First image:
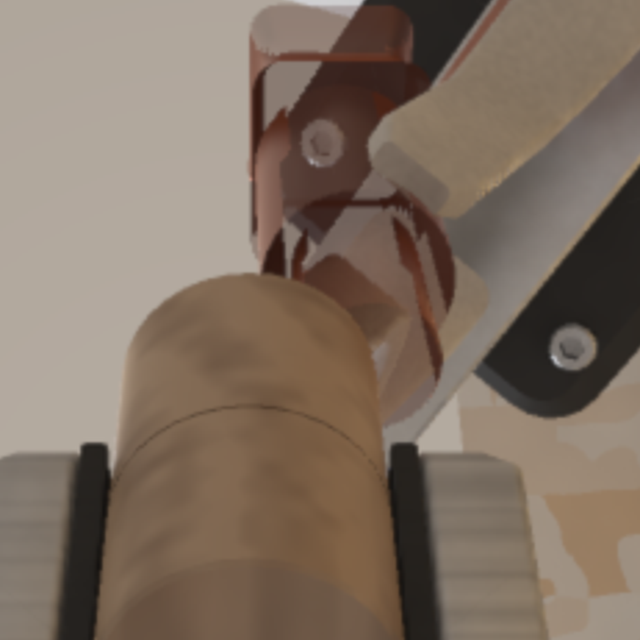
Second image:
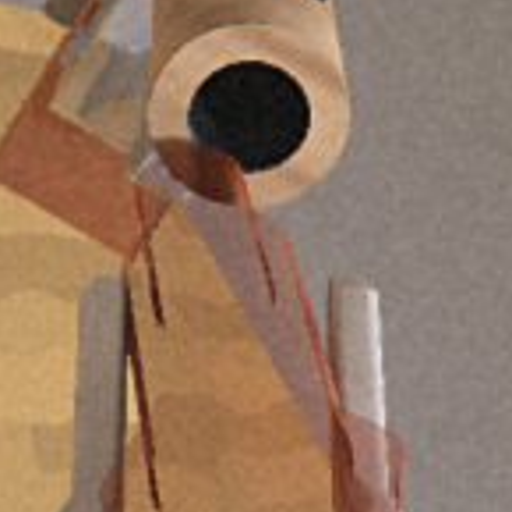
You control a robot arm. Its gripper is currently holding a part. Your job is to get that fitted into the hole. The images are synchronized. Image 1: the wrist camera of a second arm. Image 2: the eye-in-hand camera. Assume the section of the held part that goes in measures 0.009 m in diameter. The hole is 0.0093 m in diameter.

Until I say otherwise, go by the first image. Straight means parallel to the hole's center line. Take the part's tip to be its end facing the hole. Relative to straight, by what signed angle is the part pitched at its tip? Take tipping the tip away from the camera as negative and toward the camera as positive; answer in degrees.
+7°
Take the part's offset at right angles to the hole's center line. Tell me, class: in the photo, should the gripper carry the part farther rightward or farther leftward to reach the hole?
It should carry it farther leftward.
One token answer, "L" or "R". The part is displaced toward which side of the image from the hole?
R
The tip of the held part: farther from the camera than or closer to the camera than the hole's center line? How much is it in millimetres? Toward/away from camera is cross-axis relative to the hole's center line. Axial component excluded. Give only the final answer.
0 mm
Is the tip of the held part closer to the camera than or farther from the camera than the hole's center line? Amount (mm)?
0 mm
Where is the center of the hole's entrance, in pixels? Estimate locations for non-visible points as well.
[249, 386]
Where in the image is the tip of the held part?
[371, 367]
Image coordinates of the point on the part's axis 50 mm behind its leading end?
[330, 116]
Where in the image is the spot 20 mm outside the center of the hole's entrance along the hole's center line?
[249, 233]
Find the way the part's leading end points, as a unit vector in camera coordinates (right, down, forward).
[0.01, 0.53, -0.84]
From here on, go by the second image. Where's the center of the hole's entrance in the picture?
[249, 117]
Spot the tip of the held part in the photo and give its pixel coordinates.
[190, 191]
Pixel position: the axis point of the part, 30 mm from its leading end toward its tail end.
[239, 414]
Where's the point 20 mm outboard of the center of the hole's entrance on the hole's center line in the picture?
[257, 239]
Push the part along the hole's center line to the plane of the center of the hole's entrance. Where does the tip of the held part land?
[190, 186]
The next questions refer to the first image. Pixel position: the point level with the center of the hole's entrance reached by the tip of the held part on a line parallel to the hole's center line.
[371, 374]
